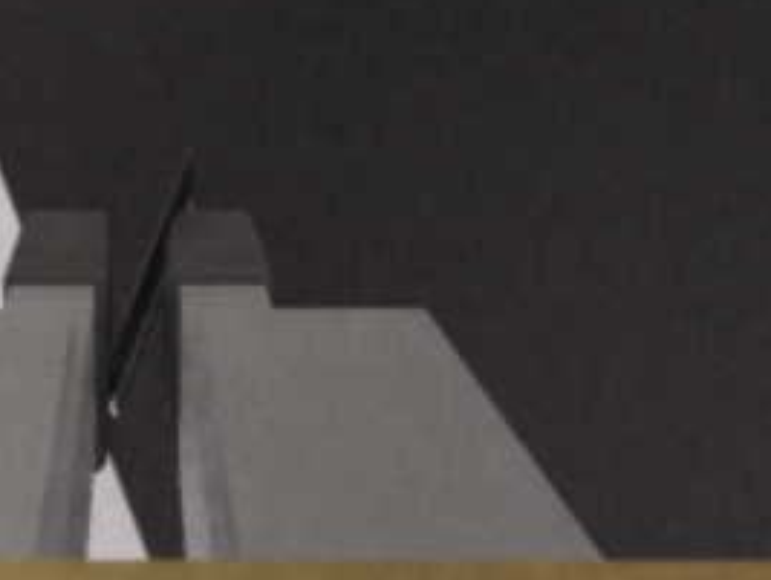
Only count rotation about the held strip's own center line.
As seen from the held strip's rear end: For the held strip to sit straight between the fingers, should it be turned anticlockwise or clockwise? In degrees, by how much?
20.8° anticlockwise

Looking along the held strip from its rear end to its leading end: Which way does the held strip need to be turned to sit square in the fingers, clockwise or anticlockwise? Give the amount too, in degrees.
20.8° anticlockwise

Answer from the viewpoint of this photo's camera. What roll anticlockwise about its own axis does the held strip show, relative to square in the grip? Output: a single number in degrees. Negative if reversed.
-20.8

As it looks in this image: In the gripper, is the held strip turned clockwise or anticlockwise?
Clockwise
